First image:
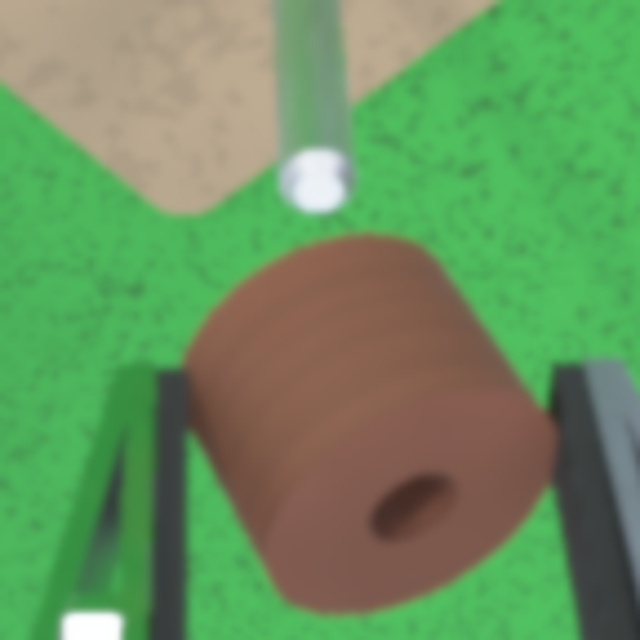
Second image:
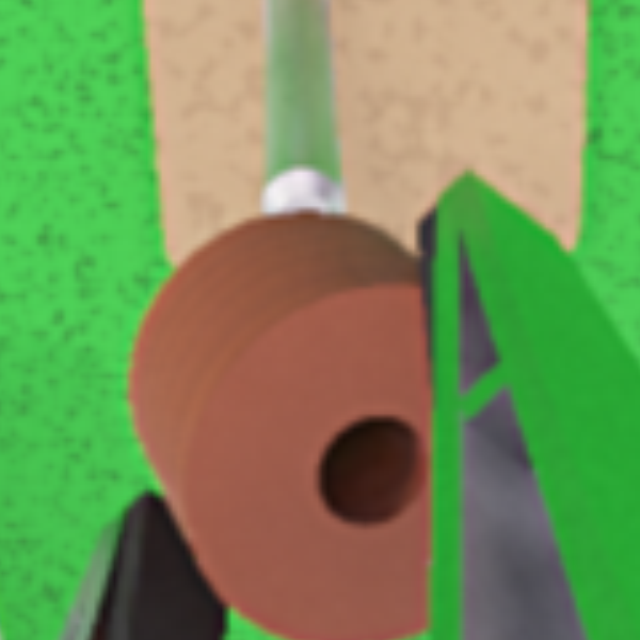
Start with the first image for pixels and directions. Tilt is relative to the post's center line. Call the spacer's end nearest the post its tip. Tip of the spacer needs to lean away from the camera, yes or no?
Yes
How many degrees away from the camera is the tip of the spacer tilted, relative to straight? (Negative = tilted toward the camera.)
-4°
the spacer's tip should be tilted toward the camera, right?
no
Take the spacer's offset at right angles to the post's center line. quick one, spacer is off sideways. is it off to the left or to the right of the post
to the left
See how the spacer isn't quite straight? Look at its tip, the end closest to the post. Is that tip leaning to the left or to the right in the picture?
Left
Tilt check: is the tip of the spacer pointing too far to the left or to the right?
left
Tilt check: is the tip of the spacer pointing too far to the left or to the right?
left
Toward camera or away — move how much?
0.7 mm away from the camera.
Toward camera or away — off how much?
0.7 mm toward the camera.
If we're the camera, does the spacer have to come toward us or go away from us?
away from us
